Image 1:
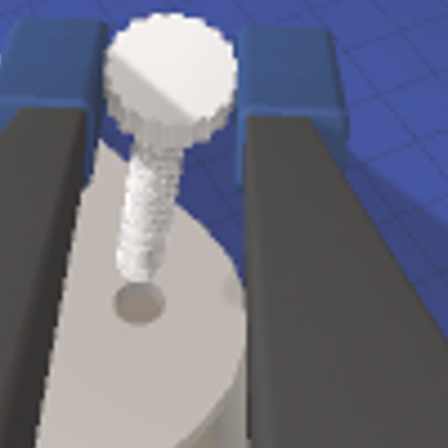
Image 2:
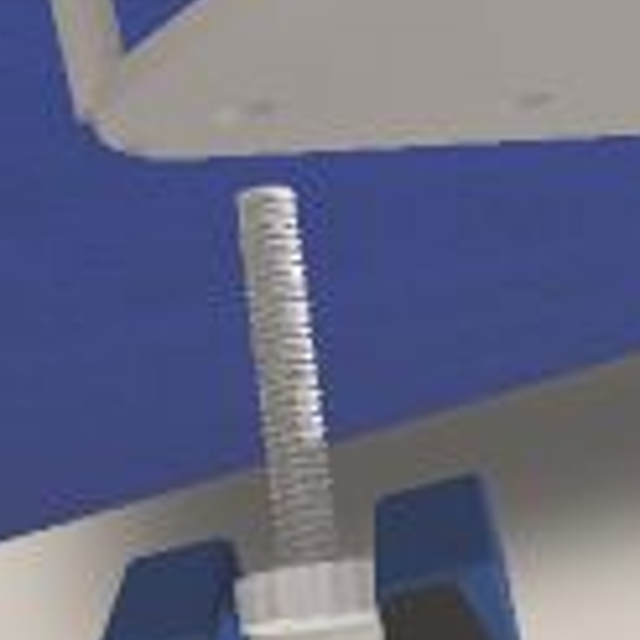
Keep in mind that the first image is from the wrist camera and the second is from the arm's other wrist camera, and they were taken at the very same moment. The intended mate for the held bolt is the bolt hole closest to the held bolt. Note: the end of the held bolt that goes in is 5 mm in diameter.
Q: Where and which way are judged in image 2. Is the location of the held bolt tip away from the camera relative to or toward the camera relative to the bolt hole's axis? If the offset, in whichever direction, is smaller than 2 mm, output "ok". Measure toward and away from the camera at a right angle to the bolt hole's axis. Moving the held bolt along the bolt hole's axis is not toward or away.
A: ok
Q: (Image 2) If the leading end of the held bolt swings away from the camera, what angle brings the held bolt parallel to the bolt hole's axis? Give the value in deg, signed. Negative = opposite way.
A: -8
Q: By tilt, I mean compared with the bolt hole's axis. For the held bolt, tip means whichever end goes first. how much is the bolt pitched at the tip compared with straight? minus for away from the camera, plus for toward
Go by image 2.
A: -8°
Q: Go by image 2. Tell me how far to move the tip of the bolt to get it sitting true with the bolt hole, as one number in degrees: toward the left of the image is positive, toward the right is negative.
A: 6°
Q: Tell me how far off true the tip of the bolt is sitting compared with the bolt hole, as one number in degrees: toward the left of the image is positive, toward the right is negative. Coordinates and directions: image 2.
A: -6°
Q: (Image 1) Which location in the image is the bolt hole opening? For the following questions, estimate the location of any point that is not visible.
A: x=139, y=302
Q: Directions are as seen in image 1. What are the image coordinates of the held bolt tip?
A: x=139, y=261
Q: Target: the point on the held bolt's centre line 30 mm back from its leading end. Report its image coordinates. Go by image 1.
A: x=167, y=99
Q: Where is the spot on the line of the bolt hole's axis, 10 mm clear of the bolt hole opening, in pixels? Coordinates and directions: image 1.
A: x=139, y=244
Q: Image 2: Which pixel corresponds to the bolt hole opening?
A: x=244, y=112
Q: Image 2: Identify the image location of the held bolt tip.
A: x=264, y=195
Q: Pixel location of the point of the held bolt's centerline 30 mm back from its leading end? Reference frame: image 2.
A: x=309, y=556
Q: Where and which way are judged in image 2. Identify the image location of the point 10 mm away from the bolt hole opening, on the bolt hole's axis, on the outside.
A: x=272, y=226
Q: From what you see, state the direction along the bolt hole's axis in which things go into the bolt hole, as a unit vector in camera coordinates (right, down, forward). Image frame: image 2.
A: [-0.24, -0.96, 0.16]
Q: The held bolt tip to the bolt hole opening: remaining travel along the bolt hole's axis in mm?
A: 7 mm
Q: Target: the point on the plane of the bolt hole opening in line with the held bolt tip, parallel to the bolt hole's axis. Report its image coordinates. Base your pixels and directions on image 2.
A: x=244, y=112
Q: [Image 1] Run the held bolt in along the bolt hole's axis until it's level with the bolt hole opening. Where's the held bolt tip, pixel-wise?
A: x=139, y=303
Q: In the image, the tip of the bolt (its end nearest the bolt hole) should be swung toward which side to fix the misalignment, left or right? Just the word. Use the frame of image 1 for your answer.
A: right
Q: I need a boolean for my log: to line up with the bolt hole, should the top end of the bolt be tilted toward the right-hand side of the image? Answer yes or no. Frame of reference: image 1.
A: no
